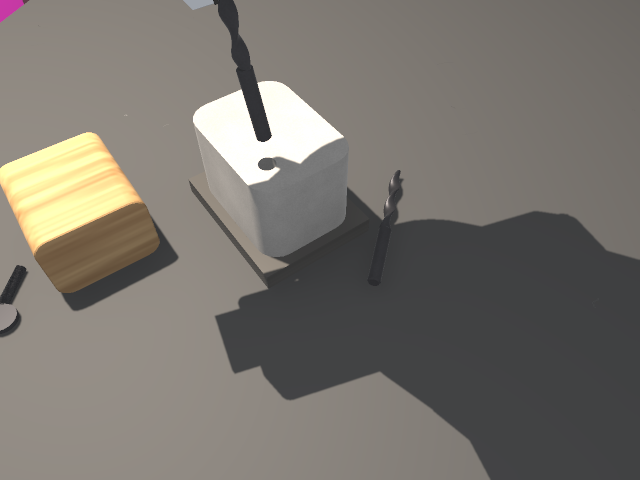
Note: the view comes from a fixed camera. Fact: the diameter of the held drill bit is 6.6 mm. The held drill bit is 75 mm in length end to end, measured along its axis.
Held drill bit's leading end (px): [264, 137]
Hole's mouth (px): [267, 163]
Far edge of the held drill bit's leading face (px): [264, 134]
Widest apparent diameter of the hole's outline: 19 px
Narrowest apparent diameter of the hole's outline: 13 px
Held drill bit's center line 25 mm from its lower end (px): [249, 87]
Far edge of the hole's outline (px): [266, 157]
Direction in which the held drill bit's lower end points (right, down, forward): [0.15, 0.64, 0.76]
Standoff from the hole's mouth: 11.8 mm
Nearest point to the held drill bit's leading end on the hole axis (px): [264, 143]
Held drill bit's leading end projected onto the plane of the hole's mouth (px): [266, 158]
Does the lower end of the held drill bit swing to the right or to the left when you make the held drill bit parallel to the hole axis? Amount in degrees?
Left, 7.8°
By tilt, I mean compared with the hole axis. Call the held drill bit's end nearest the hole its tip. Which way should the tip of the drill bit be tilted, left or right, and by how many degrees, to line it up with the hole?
Left, 7.8 degrees
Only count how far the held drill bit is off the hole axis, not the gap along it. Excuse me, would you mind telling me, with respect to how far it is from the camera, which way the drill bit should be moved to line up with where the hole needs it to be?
Nearer the camera
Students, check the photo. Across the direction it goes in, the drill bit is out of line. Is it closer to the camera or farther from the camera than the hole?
Farther
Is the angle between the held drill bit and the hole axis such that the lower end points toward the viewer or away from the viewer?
Toward
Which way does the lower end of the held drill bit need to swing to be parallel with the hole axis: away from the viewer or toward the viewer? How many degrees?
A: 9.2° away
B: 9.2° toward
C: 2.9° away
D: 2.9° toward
C
